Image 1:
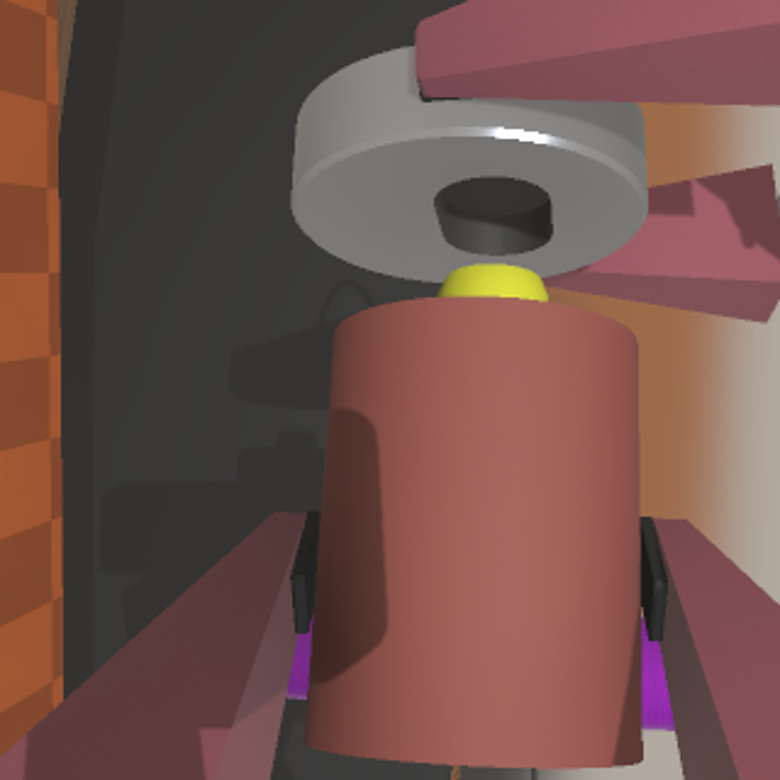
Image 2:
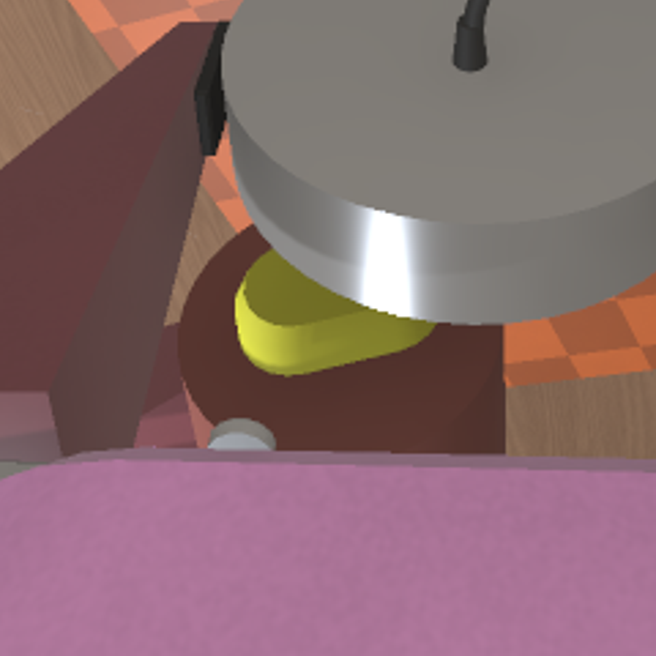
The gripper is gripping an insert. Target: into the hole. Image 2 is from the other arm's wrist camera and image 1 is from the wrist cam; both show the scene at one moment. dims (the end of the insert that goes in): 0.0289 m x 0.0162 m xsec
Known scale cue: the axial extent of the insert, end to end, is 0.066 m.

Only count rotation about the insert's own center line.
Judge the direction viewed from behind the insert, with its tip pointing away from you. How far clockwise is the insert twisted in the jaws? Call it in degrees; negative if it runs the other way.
11
